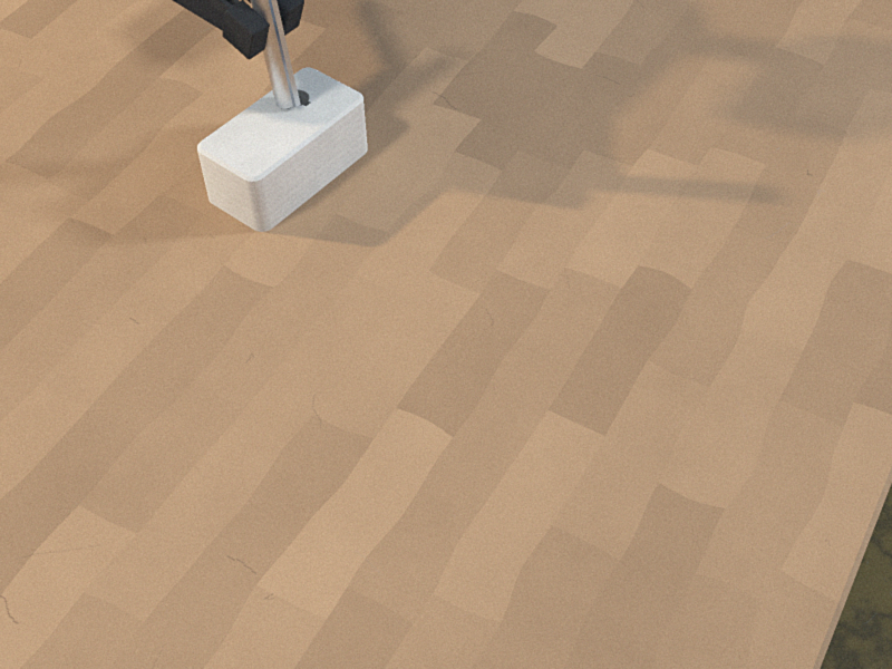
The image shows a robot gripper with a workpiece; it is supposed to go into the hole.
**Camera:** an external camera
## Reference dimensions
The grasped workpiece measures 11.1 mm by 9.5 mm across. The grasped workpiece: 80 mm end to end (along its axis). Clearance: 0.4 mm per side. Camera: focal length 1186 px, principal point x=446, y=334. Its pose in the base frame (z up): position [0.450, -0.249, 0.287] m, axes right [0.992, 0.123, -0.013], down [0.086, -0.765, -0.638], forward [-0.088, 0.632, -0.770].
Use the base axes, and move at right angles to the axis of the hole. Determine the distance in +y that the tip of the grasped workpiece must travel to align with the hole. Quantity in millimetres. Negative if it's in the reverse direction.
4.1

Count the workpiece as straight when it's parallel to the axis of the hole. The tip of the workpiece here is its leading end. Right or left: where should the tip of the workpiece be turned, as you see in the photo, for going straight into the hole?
left

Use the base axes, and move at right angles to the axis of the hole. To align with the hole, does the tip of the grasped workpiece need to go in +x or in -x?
+x

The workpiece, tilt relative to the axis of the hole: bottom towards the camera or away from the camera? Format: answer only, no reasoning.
towards

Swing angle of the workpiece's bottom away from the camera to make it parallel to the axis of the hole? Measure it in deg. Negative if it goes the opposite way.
5

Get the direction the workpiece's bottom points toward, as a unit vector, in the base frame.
[0.10, -0.07, -0.99]

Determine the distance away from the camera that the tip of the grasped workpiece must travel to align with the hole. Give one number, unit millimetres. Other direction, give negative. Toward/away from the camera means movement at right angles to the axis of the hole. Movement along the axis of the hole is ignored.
3.1

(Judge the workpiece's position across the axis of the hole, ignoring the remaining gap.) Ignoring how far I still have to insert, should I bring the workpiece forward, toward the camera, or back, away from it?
I should bring it back.

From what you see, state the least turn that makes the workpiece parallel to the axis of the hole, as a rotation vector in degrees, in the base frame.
[4, 6, 0]

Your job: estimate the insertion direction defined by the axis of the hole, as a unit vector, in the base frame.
[0.00, 0.00, -1.00]

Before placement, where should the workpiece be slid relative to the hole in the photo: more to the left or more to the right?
It should be slid more to the right.

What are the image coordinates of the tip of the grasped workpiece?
x=287, y=102

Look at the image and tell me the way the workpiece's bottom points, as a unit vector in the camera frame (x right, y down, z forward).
[0.10, 0.69, 0.71]

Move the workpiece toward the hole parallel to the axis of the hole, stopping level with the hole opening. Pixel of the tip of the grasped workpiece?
x=287, y=103
